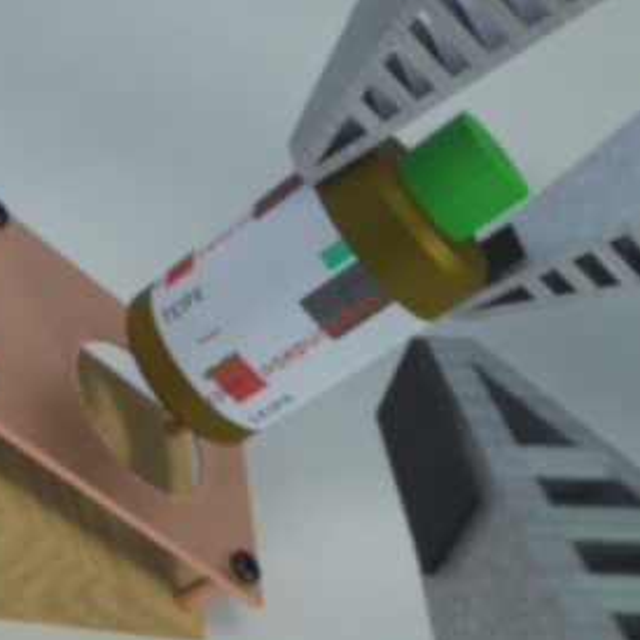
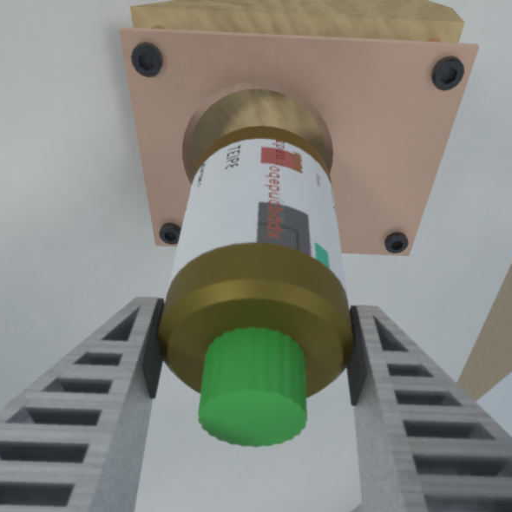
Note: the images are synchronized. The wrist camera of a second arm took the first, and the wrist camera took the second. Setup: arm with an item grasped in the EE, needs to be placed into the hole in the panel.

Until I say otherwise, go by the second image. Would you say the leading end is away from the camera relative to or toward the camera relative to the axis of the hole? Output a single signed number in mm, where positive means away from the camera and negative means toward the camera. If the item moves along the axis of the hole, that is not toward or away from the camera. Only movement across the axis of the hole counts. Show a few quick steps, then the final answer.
The second image: leading end at [262, 189], hole at [257, 160]
The first image: leading end at [181, 373], hole at [145, 412]
Let g be the gap along the axis, d the offset away from the second image's camera, and s the offset to the right in the second image
s ≈ 1.6 mm
In the second image it looks 6.7 mm out along the axis: 0.48 g + 0.88 d - 0.01 s = 6.7
In the first image it looks 10.1 mm out along the axis: 0.89 g + 0.38 d - 0.26 s = 10.1
Solving: g = 11.2 mm, d = 1.5 mm
So: 1.5

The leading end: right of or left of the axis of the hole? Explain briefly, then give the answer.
Leading end at [262, 189], hole at [257, 160]
Gap along the axis ≈ 11.1 mm
Pushed straight in, it lands at [263, 166]
Its miss has a component of 6.0 px right
Scale that way ≈ 3.76 px/mm
Offset = 6.0 / 3.76 = 1.6 mm
So: Right
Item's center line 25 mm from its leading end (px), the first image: [286, 299]
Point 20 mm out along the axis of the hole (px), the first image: [223, 358]
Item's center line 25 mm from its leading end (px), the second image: [259, 252]
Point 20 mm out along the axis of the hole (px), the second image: [255, 203]
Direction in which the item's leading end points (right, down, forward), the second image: [0.02, -0.74, 0.67]
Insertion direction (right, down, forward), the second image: [0.02, -0.74, 0.67]
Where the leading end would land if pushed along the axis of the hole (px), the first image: [139, 402]
